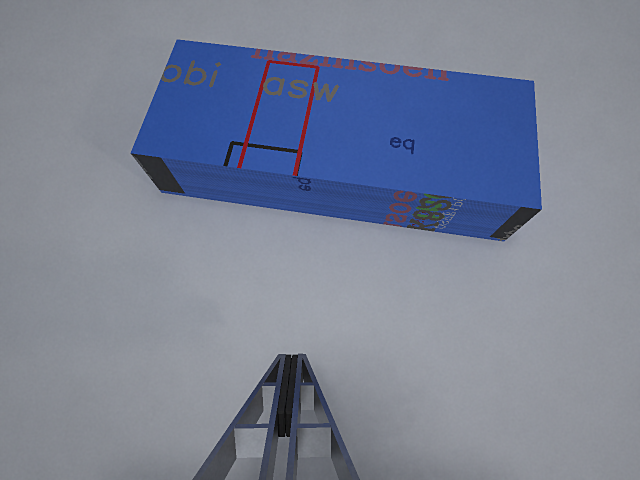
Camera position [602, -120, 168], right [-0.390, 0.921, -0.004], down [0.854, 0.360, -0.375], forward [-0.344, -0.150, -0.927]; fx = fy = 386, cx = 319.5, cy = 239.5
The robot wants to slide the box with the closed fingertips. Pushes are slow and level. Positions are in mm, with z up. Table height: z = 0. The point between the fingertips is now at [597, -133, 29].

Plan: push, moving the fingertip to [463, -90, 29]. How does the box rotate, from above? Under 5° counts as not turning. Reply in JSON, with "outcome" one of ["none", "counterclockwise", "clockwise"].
{"outcome": "counterclockwise"}

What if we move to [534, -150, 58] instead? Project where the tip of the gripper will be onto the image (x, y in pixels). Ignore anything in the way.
[316, 156]

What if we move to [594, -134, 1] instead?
[296, 362]

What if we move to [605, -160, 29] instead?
[210, 355]

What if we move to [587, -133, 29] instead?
[303, 338]

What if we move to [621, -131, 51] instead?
[256, 448]
